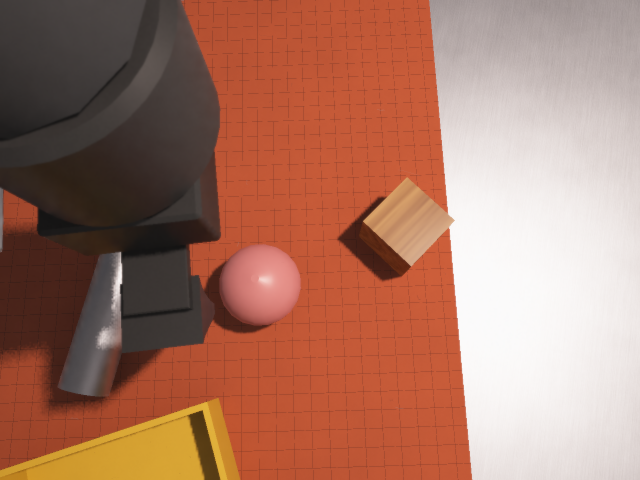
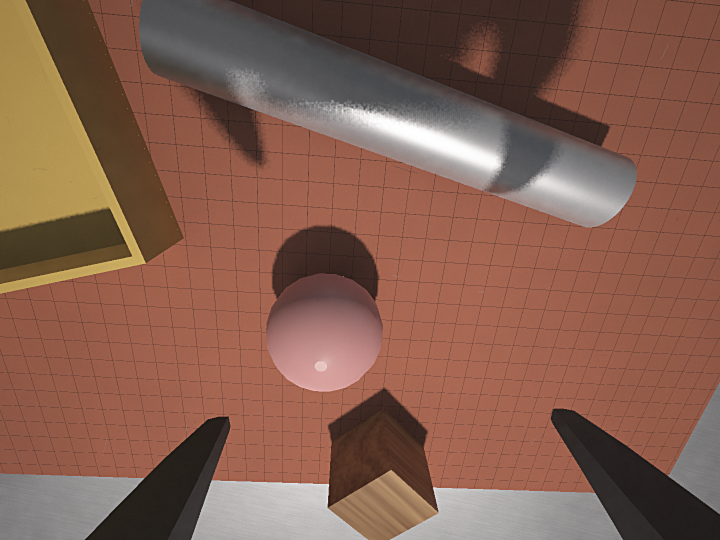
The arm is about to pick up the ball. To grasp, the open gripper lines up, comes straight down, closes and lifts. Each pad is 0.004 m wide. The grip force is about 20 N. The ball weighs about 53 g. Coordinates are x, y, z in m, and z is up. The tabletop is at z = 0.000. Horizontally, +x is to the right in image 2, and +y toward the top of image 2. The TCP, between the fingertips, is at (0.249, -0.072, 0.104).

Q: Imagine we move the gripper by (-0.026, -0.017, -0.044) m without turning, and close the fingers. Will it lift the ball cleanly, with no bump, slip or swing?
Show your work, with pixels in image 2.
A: Open fingertips: (202, 370) and (420, 365)
Their height above the table: 0.060 m
Way in: clear.
Between the pads: nothing. They close 0.005 m short of it.
Answer: No

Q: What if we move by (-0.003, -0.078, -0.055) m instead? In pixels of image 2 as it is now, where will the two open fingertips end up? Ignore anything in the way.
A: (280, 460) and (455, 455)

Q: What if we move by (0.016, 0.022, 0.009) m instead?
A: (278, 374) and (665, 366)
